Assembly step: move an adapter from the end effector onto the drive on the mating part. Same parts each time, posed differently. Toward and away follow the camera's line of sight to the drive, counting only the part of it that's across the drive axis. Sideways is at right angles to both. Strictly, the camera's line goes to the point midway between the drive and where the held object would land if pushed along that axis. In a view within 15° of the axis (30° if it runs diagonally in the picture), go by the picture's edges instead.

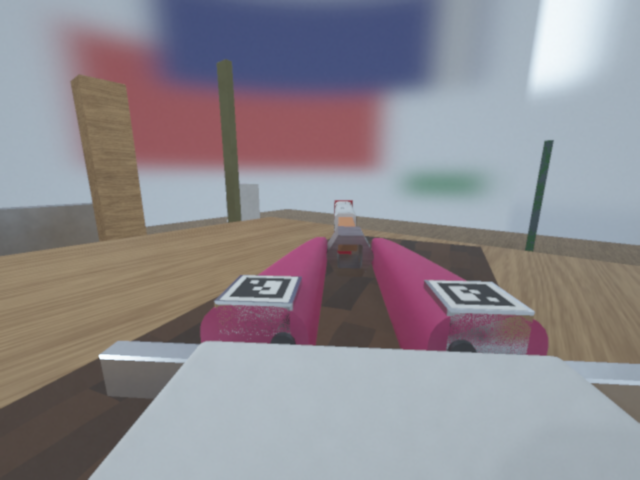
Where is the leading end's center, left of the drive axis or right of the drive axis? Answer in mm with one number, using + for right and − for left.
0.1

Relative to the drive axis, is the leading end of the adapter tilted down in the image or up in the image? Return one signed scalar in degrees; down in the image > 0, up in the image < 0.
0

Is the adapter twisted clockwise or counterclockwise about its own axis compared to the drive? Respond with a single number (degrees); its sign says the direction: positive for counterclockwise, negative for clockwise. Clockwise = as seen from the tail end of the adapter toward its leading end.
0
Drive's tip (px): [347, 241]

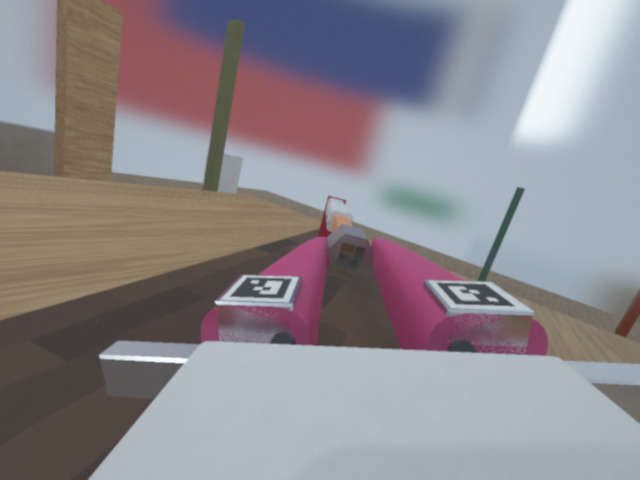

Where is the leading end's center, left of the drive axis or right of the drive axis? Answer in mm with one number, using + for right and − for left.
0.0

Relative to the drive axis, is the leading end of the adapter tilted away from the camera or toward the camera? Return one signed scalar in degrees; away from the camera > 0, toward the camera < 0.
0

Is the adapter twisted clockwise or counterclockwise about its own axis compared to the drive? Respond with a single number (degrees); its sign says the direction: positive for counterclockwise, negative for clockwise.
0
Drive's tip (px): [346, 242]

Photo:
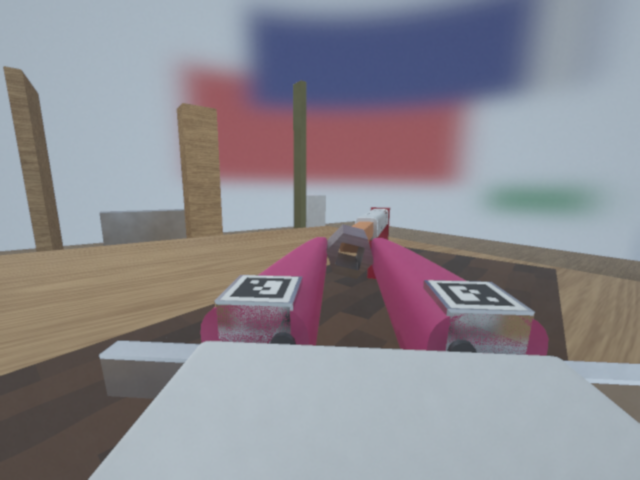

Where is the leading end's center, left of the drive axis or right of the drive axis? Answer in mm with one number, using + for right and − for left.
0.1

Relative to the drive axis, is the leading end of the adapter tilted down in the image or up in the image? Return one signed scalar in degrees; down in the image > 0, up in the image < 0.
-3

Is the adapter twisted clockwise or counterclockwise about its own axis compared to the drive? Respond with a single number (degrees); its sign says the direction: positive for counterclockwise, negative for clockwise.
-13
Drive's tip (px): [349, 242]

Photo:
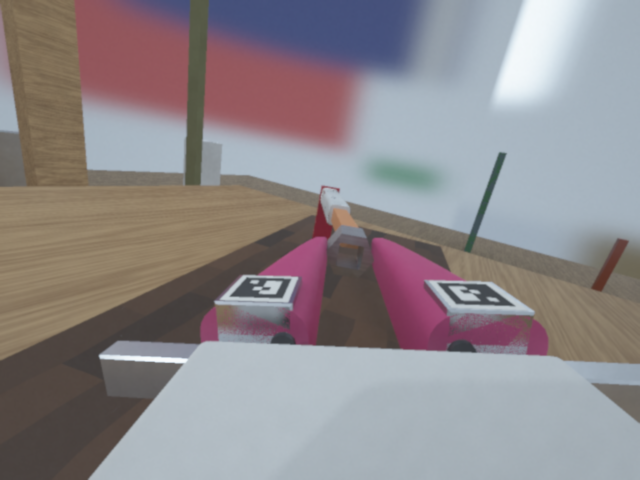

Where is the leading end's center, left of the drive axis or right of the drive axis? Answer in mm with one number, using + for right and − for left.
-3.0

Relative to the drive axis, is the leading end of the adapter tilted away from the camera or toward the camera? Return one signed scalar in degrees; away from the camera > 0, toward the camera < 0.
8

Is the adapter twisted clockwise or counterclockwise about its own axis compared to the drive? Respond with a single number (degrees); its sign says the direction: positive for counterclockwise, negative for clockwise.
0
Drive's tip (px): [350, 239]

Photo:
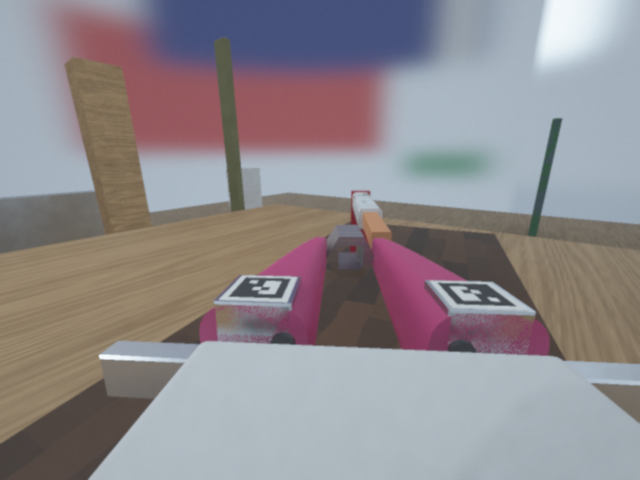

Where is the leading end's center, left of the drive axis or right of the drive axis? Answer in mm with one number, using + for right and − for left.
-21.4

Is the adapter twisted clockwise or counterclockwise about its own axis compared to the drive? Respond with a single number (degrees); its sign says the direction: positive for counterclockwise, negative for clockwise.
-1
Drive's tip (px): [381, 241]

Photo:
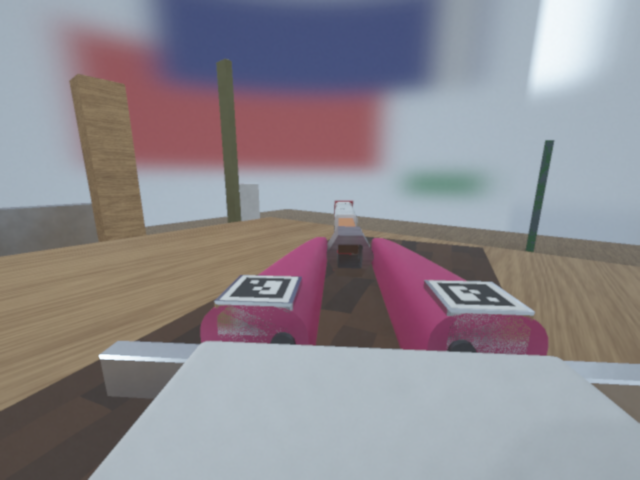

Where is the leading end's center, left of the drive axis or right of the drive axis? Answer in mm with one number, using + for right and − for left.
0.0

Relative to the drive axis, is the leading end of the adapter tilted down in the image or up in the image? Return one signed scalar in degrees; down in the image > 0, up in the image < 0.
0

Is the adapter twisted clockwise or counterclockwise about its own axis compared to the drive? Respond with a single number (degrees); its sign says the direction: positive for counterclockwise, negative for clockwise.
0
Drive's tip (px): [348, 243]
